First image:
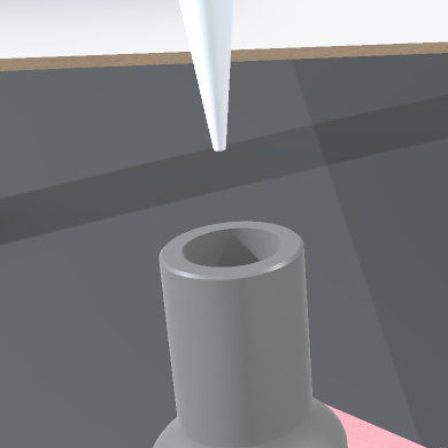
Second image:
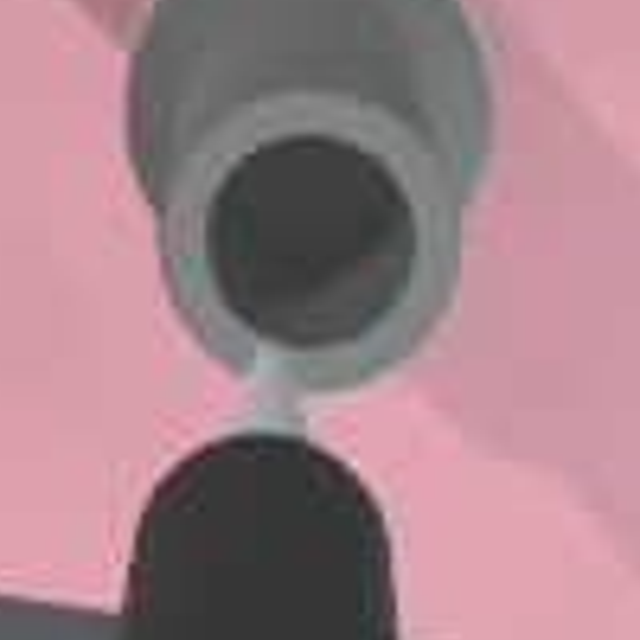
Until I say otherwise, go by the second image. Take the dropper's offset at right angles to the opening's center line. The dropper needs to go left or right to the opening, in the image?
Right
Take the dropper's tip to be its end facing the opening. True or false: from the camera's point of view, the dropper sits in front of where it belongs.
False
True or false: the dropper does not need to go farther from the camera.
True
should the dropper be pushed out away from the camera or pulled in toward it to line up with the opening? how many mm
pulled in toward the camera, 3 mm
